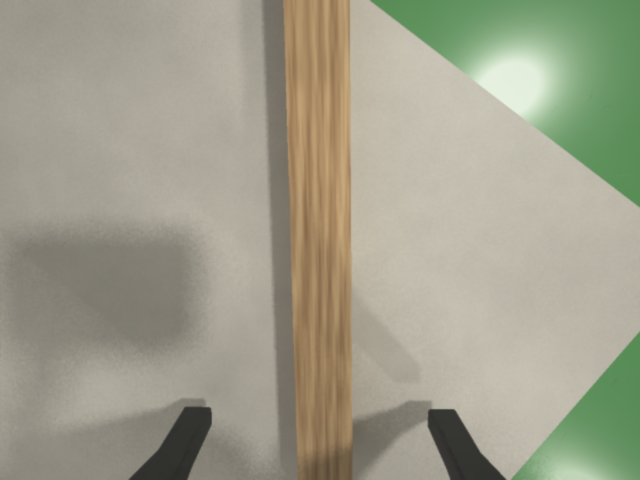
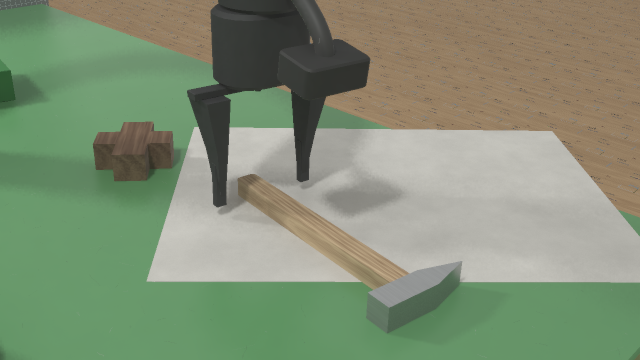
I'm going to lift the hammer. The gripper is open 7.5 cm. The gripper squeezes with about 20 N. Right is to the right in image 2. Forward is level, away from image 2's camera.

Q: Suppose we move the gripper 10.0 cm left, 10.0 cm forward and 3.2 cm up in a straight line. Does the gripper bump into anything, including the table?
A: No.
